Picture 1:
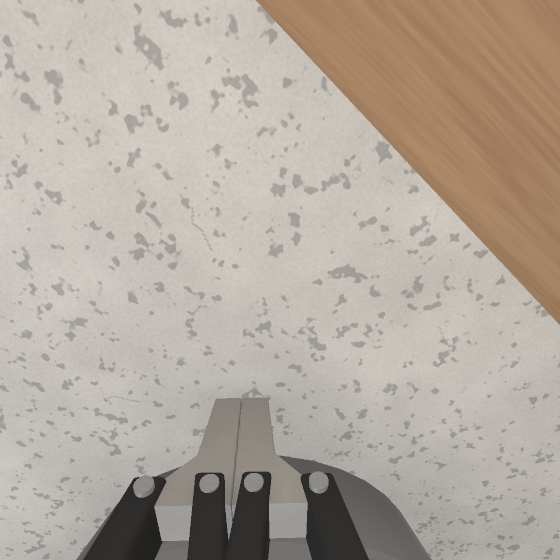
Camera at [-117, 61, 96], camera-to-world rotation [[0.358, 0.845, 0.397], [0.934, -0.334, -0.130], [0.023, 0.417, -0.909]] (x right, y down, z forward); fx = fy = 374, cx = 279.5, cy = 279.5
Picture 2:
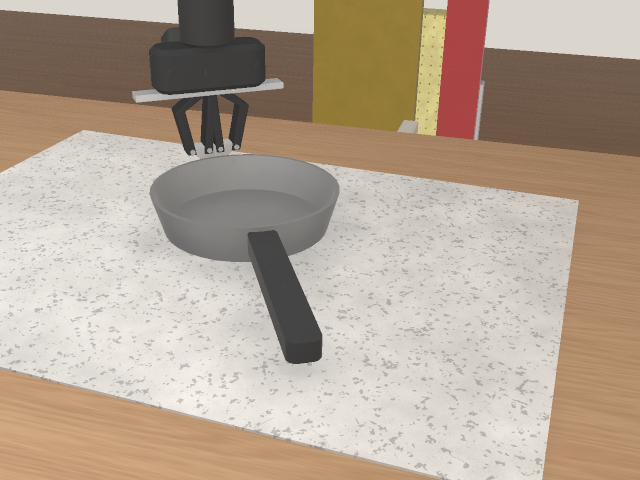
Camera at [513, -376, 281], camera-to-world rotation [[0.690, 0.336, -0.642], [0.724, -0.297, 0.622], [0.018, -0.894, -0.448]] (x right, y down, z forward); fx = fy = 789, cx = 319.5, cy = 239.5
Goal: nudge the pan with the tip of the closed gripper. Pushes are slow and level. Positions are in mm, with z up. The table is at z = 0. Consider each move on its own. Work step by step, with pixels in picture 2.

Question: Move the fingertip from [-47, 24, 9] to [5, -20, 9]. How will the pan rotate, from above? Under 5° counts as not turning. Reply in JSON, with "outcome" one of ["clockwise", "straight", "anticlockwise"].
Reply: Center of mass: [248, 218]
Path: [210, 171] to [205, 201]
Looking along the push, its line passes 37 mm right of the center of mass.
Pushing on the right turns it counterclockwise.
Answer: {"outcome": "anticlockwise"}

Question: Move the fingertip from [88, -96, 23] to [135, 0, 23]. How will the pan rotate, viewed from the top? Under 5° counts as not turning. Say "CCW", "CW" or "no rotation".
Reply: Center of mass: [248, 218]
Path: [187, 247] to [329, 230]
Looking along the push, its line passes 61 mm right of the center of mass.
Pushing on the right turns it counterclockwise.
Answer: CCW

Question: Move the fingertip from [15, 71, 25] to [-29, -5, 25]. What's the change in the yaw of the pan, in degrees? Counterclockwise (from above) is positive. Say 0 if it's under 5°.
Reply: Center of mass: [248, 218]
Path: [293, 162] to [195, 168]
Looking along the push, its line passes 82 mm right of the center of mass.
Pushing on the right turns it counterclockwise.
Answer: 24
